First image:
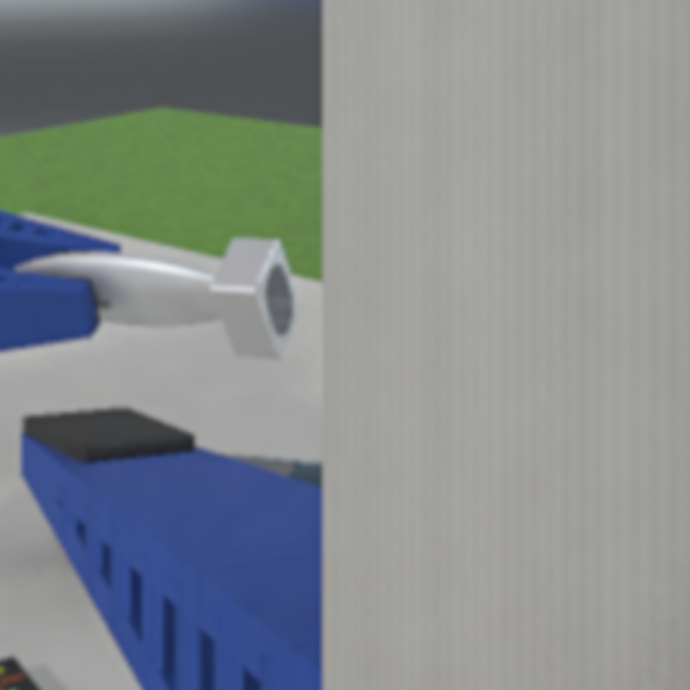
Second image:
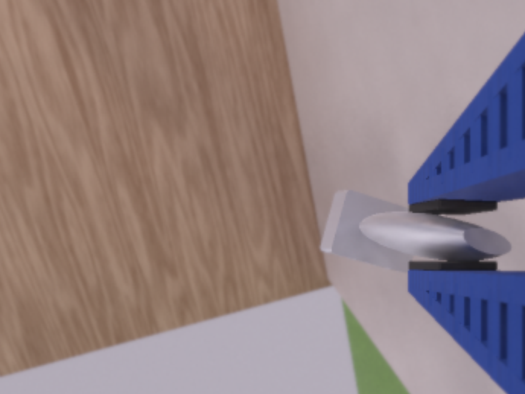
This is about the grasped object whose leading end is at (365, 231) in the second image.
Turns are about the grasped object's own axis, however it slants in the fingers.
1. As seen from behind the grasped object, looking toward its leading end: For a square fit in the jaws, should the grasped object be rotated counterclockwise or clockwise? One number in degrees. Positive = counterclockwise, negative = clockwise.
14.5

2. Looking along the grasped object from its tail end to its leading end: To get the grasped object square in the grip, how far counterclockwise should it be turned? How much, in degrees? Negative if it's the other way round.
14.5
